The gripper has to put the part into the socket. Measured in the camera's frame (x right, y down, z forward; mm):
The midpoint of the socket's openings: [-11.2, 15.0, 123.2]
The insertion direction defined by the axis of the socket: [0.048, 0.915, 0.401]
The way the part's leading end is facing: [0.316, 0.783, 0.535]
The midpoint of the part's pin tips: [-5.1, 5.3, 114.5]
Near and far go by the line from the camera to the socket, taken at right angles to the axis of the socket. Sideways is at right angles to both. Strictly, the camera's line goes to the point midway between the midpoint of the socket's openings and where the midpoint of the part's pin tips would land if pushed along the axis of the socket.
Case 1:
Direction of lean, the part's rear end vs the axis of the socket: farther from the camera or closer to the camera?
Closer

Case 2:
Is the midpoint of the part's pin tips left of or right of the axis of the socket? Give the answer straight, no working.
Right

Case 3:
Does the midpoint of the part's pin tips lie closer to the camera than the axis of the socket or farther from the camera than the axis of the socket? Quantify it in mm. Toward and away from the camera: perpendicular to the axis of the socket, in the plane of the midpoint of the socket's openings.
Closer, 5 mm

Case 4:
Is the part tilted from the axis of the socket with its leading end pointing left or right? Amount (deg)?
Right, 17°
